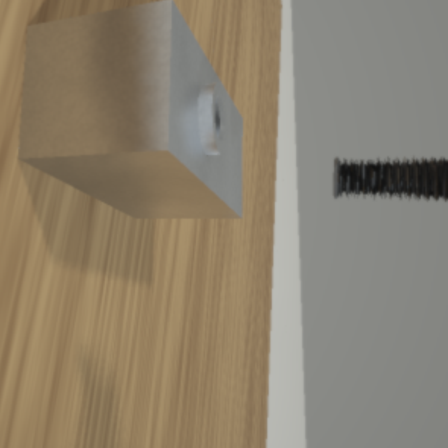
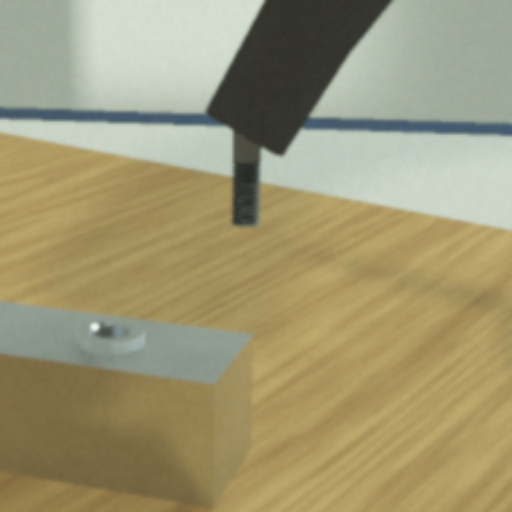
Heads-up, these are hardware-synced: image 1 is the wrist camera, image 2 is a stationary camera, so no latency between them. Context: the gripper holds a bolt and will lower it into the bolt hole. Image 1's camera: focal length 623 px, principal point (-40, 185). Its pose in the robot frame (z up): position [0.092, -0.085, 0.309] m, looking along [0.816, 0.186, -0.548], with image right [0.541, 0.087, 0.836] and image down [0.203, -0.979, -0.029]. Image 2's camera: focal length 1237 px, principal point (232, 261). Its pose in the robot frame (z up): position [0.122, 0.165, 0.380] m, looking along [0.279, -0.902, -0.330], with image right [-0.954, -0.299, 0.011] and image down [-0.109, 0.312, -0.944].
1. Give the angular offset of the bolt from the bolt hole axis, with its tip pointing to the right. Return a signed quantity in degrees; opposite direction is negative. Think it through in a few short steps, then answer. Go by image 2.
Tip at (245, 224)
10 mm back along its center line: (246, 175)
If it were straight, that would be at (246, 176)
The difference has a component of 0.2 px to the right
At about 5.01 px/mm, that's 0.2 / 5.01 = 0.0 mm
Its rear end leans asin(0.0 / 10) = 0° that way
So: 0
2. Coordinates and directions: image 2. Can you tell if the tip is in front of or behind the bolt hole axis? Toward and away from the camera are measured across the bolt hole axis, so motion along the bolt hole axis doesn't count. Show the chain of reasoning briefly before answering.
Image 2: tip at (245, 224), bolt hole at (111, 329)
Image 1: tip at (334, 177), bolt hole at (219, 118)
Let g be the gap along the axis, d the offset away from image 2's camera, and s the offset to the right in image 2
s ≈ 27.0 mm
In image 2 it looks 20.5 mm out along the axis: 0.92 g + 0.38 d - 0.02 s = 20.5
In image 1 it looks 9.5 mm across the axis (down is positive): 1.0 d + 0.04 s = 9.5
Solving: g = 19.4 mm, d = 8.4 mm
So: Behind
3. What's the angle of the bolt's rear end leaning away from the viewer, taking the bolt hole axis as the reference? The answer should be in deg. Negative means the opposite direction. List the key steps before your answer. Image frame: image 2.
If it were straight, the bolt would be seen about 72° from end-on
It's seen about 75° from end-on
Its rear end leans 75 - 72 = 3° away from the viewer, so its tip points toward the viewer
So: 3
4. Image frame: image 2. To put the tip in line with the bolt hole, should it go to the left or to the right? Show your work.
Tip at (245, 224), bolt hole at (111, 329)
Gap along the axis ≈ 19.4 mm
Pushed straight in, it lands at (244, 313)
Its miss has a component of 133.0 px to the right
Scale that way ≈ 4.92 px/mm
Offset = 133.0 / 4.92 = 27.0 mm
So: Left
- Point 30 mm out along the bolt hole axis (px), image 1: (414, 102)
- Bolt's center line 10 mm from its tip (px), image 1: (424, 178)
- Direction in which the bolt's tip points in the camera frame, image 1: [-0.84, -0.02, 0.55]
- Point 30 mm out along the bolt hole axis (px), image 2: (107, 184)
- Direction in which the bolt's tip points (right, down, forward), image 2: [-0.01, 0.96, 0.29]
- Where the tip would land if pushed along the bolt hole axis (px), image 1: (189, 182)
